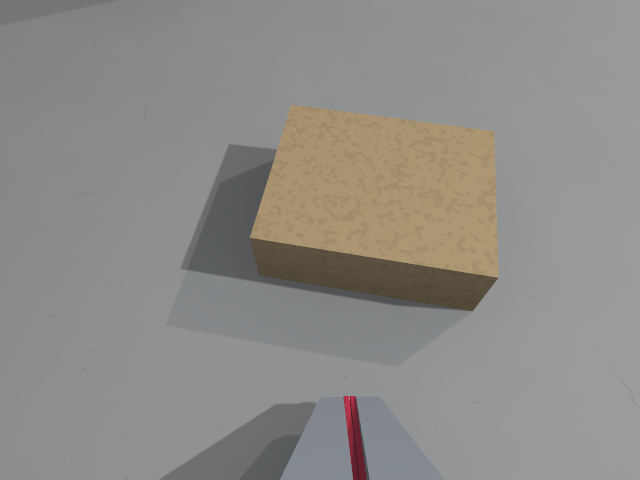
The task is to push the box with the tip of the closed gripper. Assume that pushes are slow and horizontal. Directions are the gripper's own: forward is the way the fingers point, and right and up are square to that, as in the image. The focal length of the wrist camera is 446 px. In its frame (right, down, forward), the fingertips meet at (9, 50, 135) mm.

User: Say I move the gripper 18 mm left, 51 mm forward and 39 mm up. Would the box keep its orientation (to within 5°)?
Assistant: No
